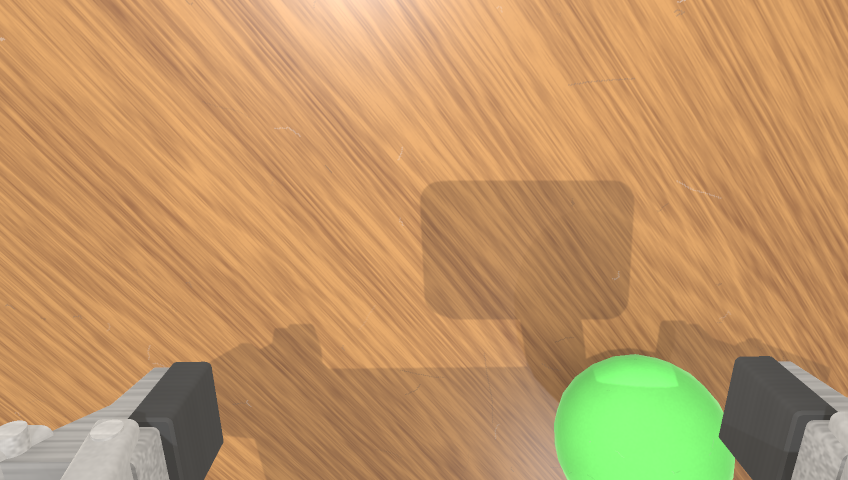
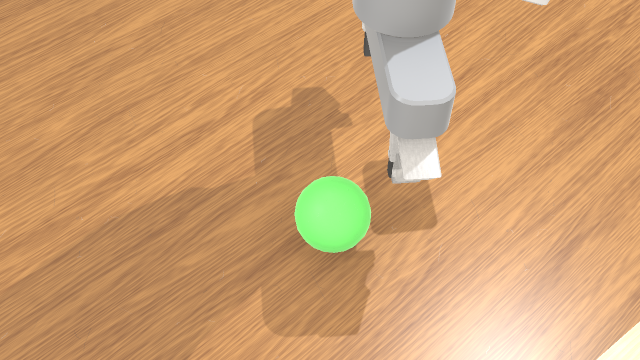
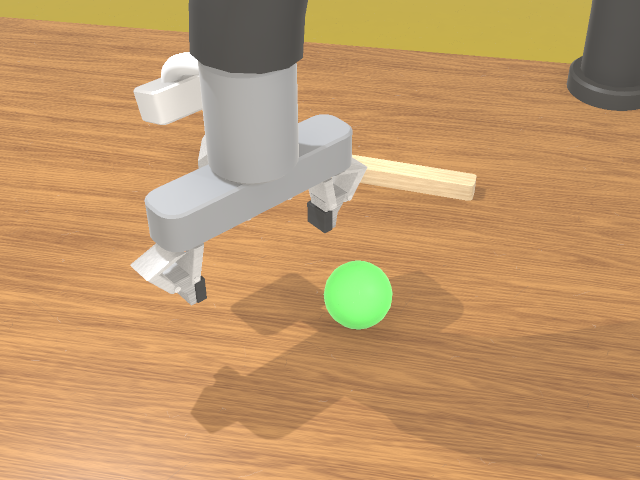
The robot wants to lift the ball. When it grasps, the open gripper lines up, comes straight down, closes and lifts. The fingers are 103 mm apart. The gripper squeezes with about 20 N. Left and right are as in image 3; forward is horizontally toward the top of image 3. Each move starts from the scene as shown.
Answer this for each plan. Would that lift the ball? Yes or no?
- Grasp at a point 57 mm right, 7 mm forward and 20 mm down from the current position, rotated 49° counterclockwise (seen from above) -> No
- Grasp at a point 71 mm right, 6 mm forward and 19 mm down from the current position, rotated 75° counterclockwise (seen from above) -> No
